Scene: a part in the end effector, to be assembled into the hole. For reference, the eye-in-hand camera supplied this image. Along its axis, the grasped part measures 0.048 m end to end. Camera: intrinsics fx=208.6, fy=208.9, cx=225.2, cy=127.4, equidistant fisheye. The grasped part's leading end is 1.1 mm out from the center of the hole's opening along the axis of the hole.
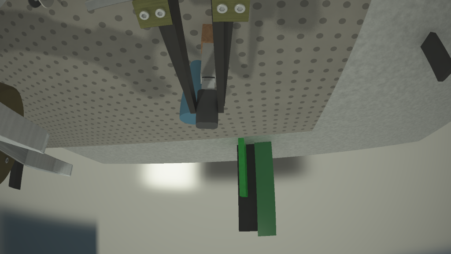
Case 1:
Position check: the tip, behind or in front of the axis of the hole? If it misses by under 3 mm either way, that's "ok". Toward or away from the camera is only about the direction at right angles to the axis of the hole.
ok
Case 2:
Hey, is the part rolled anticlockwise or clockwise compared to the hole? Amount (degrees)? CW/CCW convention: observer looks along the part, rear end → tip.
Unclear from this view: probably between 6 degrees clockwise and 23 degrees anticlockwise. I'd look again from closer, or from another side.
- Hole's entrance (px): (208, 79)
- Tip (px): (208, 80)
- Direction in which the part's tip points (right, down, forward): [-0.02, -0.89, 0.45]
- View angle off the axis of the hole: 50 degrees
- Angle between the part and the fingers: 91 degrees
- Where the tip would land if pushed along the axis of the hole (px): (208, 79)
